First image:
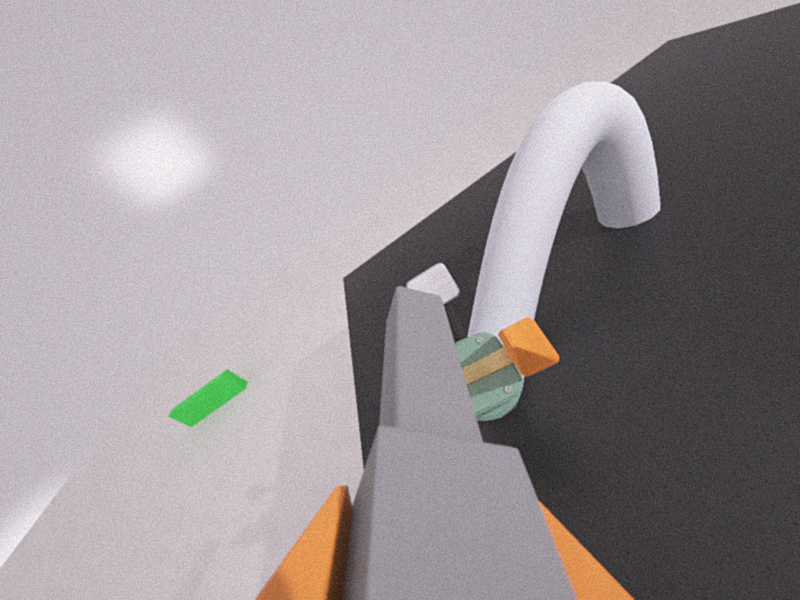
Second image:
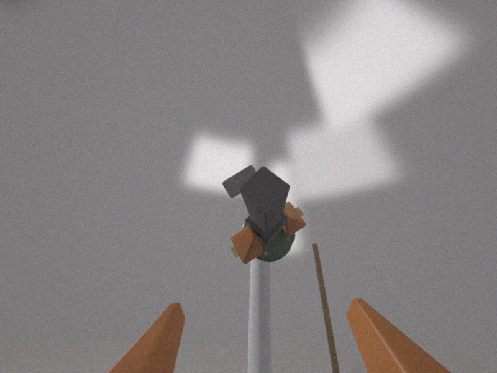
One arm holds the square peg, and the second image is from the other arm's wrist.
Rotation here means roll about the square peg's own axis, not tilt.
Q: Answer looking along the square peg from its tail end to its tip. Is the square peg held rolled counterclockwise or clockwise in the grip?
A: clockwise
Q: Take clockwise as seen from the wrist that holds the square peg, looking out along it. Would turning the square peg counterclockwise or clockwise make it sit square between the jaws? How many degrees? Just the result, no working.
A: counterclockwise, 17°
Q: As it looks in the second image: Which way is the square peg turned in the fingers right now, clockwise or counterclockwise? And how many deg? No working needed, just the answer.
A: counterclockwise, 17°
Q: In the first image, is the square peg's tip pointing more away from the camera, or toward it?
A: away
